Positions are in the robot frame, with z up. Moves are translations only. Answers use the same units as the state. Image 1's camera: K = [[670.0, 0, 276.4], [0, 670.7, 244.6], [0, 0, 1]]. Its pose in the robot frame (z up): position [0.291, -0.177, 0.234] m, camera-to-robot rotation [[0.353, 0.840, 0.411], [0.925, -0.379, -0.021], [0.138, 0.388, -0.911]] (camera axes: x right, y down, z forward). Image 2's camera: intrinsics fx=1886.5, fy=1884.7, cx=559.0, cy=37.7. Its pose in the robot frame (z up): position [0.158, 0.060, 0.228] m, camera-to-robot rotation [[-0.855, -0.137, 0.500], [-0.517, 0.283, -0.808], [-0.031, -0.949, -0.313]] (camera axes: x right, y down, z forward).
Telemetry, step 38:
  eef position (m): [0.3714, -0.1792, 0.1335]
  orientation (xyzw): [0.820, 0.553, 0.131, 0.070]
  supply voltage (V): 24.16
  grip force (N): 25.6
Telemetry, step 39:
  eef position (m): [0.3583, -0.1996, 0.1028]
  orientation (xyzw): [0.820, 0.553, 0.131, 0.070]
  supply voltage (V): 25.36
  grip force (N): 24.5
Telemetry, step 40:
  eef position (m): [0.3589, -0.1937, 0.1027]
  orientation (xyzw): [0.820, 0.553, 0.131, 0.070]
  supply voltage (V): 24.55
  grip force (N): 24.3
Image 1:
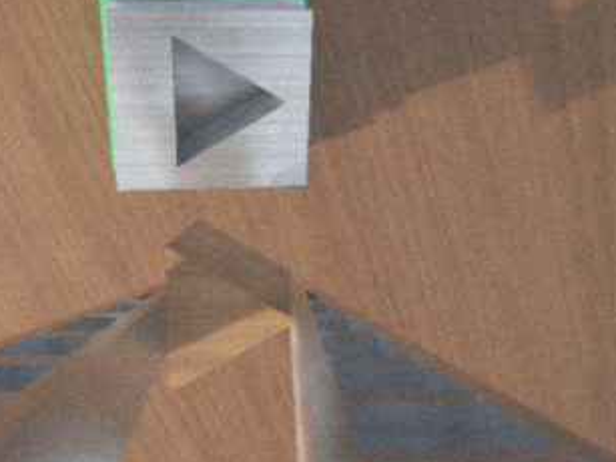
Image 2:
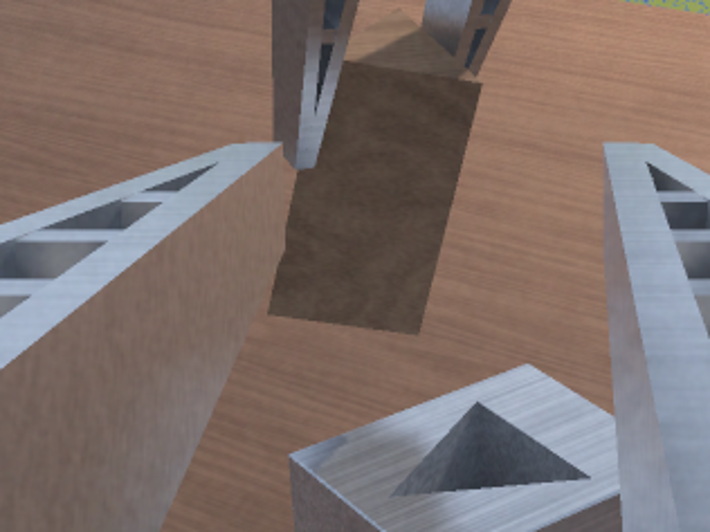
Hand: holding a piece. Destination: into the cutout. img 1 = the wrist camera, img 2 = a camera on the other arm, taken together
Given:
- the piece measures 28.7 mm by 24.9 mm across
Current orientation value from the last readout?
[0.820, 0.553, 0.131, 0.070]
